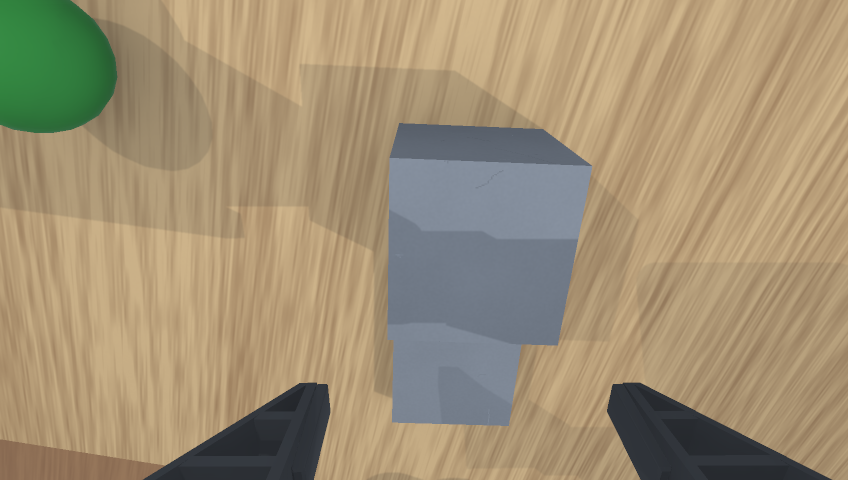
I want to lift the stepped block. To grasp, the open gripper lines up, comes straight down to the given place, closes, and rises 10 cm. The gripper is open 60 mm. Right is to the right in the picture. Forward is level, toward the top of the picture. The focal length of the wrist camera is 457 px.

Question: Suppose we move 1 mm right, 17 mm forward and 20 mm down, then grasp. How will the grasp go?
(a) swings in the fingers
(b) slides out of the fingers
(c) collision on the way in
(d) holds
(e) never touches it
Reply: d
